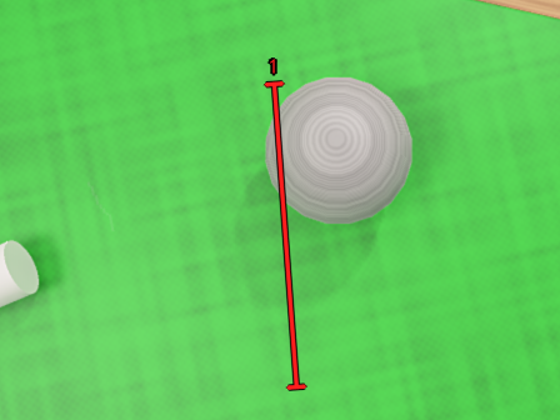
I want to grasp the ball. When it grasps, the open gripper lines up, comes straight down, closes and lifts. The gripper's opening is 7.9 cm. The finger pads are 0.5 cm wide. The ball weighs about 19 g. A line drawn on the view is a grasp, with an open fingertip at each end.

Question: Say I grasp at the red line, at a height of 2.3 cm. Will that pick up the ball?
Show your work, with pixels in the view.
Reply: Open fingertips: [274, 84] and [296, 387]
Way in: clear.
The fingers overlap it by 1.1 cm from their tips.
They only catch its edge, so the first finger pushes it aside.
Answer: No.
